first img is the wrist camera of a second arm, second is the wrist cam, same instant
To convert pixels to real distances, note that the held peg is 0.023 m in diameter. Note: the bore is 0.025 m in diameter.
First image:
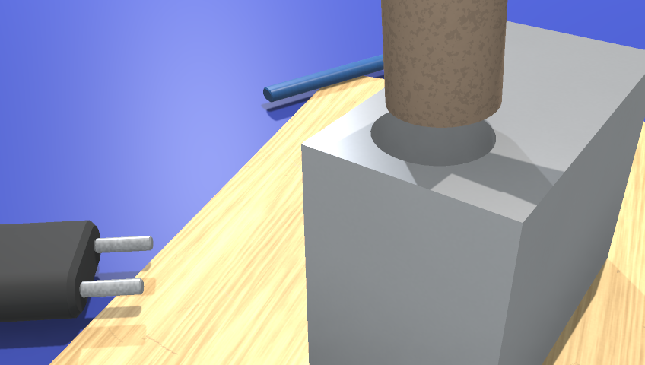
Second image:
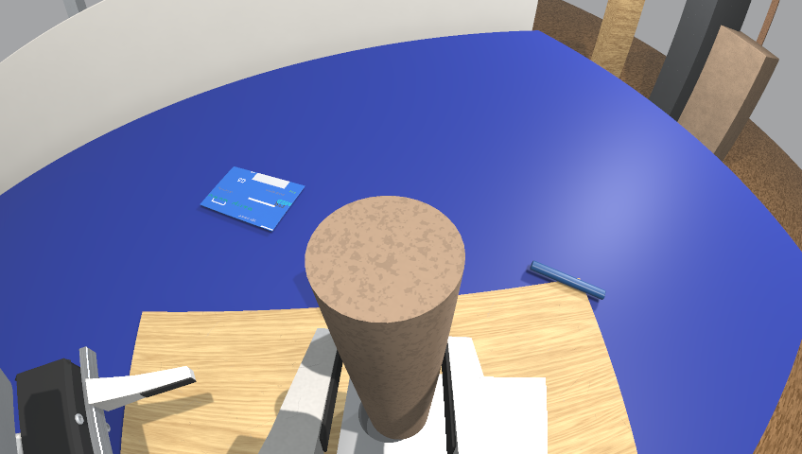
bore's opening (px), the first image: [432, 133]
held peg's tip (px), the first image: [442, 99]
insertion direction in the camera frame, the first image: [0.02, 0.83, 0.55]
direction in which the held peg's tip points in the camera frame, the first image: [0.09, 0.83, 0.55]
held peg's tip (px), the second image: [398, 411]
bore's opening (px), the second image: [389, 413]
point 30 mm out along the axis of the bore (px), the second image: [387, 400]
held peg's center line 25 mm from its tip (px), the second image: [397, 395]
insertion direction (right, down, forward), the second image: [-0.02, 0.63, 0.78]
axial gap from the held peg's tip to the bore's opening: 5.8 mm
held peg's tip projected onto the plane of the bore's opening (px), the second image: [398, 413]
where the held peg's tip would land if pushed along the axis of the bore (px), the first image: [440, 125]
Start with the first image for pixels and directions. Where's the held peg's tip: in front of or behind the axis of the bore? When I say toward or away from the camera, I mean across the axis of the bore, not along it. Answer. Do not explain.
behind
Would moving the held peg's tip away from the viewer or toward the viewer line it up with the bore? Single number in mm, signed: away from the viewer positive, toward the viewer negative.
-3.6
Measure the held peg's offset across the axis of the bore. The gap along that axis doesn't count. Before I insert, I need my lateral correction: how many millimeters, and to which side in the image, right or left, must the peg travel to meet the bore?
1.4 mm, left
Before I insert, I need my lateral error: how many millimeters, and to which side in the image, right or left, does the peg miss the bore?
1.4 mm, right
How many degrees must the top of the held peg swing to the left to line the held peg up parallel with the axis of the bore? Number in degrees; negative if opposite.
-4
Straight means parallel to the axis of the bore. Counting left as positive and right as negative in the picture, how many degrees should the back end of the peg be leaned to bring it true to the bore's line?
-4°
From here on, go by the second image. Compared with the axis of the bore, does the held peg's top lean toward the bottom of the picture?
no
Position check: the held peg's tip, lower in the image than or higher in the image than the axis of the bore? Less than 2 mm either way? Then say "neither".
neither
